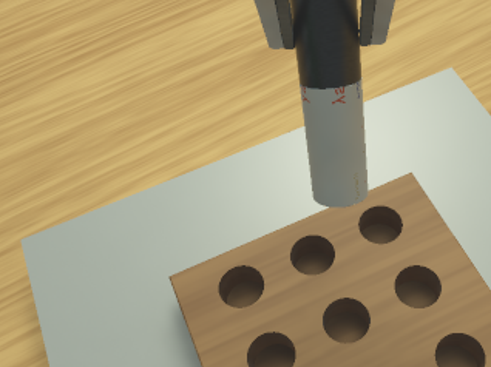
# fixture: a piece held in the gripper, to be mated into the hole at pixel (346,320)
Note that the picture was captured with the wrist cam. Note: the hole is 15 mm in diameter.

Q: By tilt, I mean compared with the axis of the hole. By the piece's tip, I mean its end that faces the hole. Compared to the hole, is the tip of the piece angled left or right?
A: Right.

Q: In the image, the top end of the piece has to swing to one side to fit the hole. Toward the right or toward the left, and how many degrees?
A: Toward the right, 2°

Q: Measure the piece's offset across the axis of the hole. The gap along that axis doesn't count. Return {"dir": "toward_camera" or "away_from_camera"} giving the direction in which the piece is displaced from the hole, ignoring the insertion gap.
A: {"dir": "away_from_camera"}

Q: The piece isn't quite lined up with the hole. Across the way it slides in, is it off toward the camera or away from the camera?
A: away

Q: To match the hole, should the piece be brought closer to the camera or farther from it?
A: Closer

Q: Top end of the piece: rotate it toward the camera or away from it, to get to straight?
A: Toward

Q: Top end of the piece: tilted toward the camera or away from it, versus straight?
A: Away

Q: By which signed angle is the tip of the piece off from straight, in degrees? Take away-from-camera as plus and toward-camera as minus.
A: -30°
